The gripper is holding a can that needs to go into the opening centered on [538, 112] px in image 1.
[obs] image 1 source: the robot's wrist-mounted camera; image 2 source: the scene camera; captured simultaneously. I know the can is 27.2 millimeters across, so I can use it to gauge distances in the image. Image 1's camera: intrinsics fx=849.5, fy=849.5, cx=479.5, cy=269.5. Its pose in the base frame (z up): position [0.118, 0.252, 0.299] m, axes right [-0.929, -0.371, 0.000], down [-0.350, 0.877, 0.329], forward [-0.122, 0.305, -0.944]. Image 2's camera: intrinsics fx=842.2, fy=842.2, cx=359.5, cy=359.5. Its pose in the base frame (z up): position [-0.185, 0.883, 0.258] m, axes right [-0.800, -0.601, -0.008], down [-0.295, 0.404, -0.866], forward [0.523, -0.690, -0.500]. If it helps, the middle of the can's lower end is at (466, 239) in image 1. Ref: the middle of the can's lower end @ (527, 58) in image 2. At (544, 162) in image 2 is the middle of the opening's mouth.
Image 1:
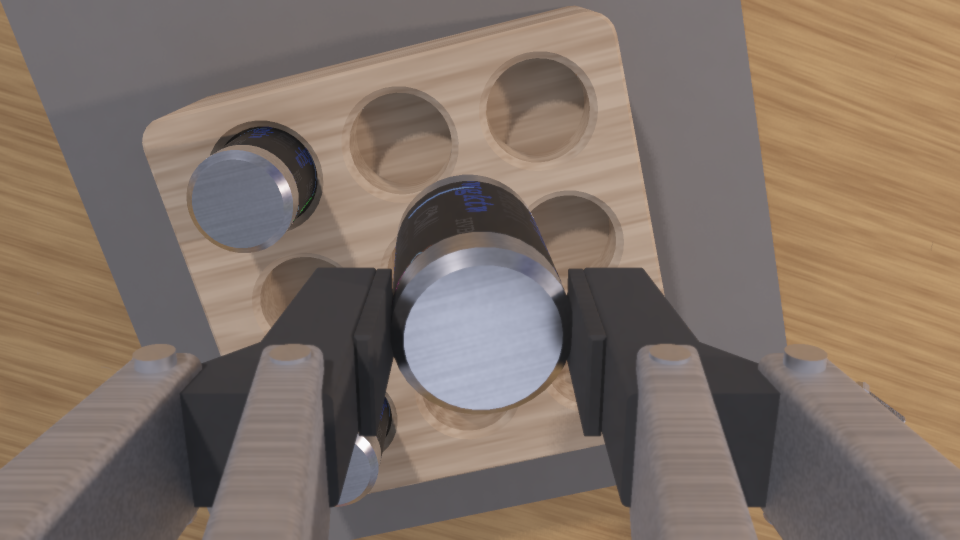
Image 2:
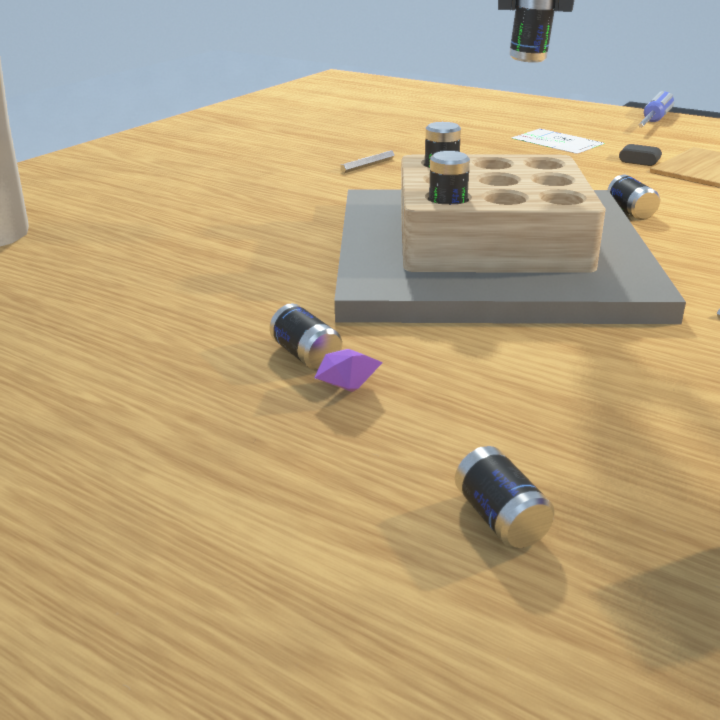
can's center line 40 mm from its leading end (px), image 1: (481, 325)
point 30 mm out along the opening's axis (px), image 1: (546, 131)
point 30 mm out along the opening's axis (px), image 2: (548, 124)
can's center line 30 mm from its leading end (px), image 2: (534, 14)
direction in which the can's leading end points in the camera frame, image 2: [-0.05, 0.84, 0.54]
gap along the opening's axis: 79.6 mm
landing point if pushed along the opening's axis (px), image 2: (518, 165)
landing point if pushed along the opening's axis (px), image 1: (470, 156)
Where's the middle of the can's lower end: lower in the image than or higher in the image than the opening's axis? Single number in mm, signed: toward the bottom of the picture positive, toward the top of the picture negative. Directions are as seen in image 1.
12.5
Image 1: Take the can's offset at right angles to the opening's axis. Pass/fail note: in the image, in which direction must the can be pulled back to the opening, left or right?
Right
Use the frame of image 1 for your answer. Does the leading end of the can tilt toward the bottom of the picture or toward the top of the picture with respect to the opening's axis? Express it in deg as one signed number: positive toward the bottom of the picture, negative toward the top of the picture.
-2
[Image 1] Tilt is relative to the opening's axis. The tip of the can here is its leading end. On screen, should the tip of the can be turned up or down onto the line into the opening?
down
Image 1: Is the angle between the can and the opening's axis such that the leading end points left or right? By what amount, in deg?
left, 4°
